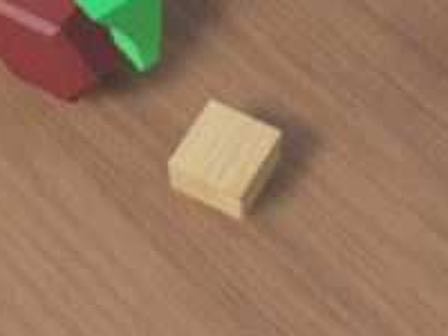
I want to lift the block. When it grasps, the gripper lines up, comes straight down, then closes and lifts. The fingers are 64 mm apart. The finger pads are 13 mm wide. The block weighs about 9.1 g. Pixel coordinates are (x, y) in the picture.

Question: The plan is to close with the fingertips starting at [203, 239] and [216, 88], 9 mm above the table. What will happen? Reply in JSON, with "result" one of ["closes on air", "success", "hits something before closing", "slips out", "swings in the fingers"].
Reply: {"result": "success"}
